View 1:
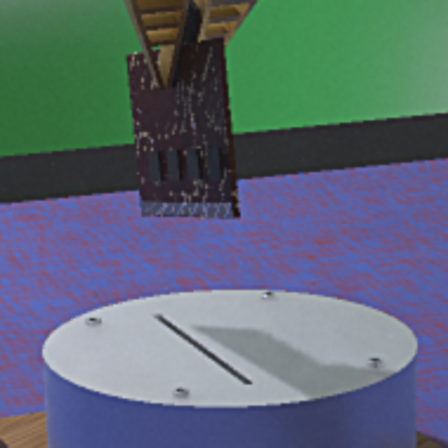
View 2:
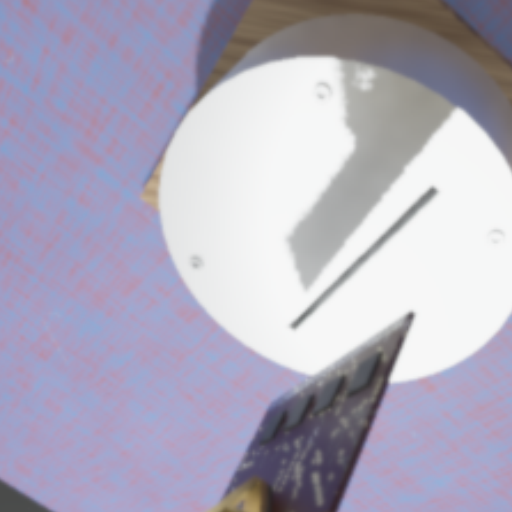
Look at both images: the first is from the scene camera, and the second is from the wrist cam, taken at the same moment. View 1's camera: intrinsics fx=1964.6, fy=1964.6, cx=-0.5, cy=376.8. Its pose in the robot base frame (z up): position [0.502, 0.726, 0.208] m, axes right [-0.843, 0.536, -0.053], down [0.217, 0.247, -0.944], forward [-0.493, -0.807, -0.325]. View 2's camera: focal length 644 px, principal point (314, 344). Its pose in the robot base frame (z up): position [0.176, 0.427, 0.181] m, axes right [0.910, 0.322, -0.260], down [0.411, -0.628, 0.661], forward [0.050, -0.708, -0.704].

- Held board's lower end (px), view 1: (188, 216)
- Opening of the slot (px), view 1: (201, 346)
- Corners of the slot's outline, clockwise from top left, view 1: (153, 315), (161, 314), (254, 382), (245, 383)
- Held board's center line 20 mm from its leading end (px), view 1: (181, 142)
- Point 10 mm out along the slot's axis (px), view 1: (200, 312)
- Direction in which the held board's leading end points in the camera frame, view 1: [0.11, 0.99, 0.12]
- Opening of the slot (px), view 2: (354, 267)
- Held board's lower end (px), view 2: (331, 365)
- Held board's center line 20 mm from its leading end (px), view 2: (299, 433)
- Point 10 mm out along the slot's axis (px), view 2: (346, 289)
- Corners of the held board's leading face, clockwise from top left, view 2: (273, 400), (408, 310), (414, 315), (277, 403)
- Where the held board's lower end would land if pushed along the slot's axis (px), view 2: (364, 273)
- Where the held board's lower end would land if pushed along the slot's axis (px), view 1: (191, 348)

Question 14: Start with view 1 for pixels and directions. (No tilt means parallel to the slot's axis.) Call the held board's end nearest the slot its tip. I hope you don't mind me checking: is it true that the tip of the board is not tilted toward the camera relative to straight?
No

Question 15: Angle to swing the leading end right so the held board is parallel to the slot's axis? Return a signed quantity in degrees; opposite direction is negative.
-4

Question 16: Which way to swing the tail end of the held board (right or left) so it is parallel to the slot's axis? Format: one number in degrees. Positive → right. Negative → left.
4

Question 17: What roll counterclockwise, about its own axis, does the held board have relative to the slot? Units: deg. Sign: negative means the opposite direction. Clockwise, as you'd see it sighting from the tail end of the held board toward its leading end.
1

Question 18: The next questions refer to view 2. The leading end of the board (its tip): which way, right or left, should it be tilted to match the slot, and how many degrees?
Left, 5°

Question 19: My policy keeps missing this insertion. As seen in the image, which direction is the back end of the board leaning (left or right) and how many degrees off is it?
Left, 5 degrees

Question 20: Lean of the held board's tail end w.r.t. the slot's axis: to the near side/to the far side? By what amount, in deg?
11° to the far side
